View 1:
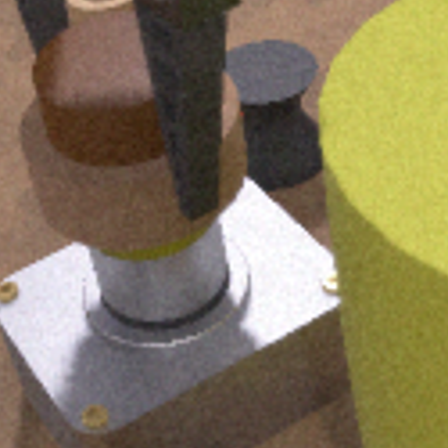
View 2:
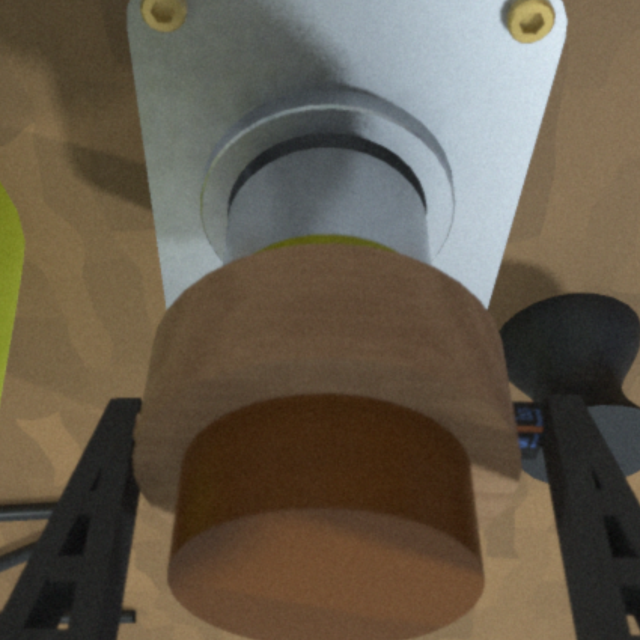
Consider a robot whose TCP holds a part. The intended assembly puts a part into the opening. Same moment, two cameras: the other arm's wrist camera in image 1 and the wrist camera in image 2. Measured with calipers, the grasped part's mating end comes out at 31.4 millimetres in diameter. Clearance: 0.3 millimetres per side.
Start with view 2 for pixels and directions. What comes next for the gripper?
It's lined up and straight, so push it straight in.
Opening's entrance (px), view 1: [165, 281]
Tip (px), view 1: [163, 275]
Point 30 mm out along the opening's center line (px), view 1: [143, 184]
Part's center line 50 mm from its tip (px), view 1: [126, 104]
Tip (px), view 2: [326, 226]
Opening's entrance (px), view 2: [326, 217]
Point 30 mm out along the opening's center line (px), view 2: [325, 360]
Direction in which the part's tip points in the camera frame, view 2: [0.03, -0.78, 0.63]
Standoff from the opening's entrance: 2.0 mm
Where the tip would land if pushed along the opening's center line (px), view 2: [326, 217]
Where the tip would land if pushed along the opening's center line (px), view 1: [165, 281]
